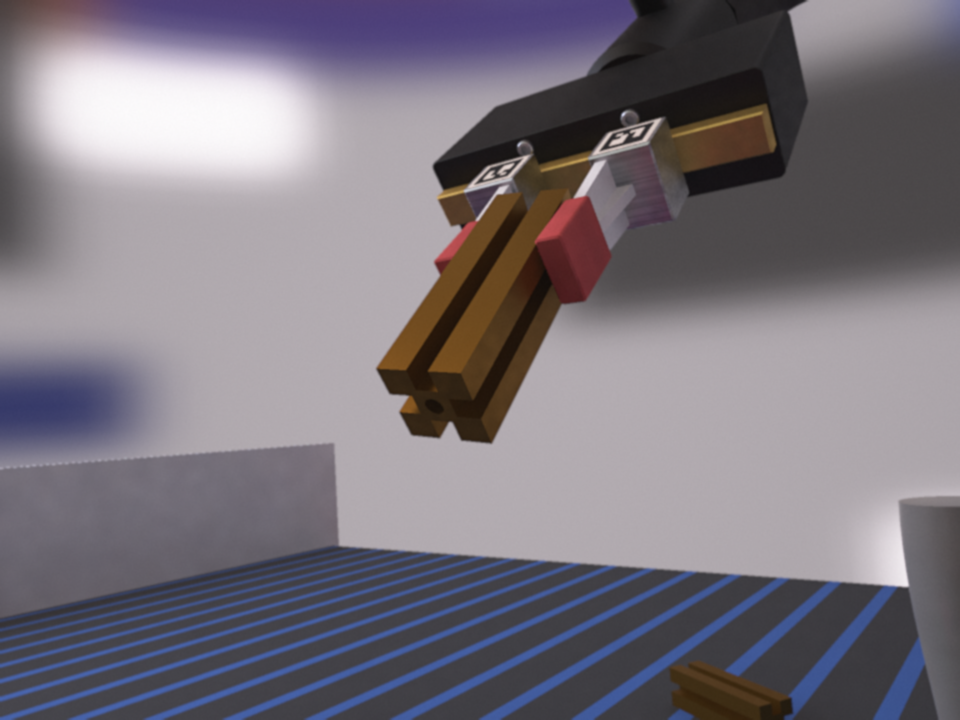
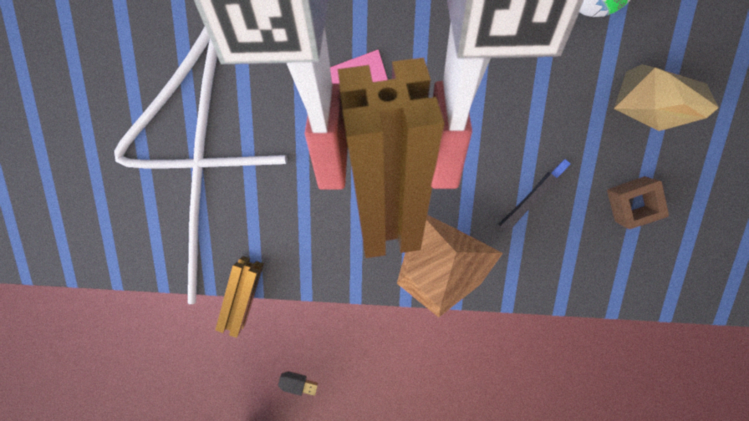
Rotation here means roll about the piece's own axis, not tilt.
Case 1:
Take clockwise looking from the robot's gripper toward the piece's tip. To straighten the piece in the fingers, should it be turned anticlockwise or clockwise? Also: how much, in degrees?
Clockwise, 9 degrees
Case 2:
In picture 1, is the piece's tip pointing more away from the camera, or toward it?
Toward
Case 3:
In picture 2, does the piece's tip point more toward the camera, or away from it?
Away
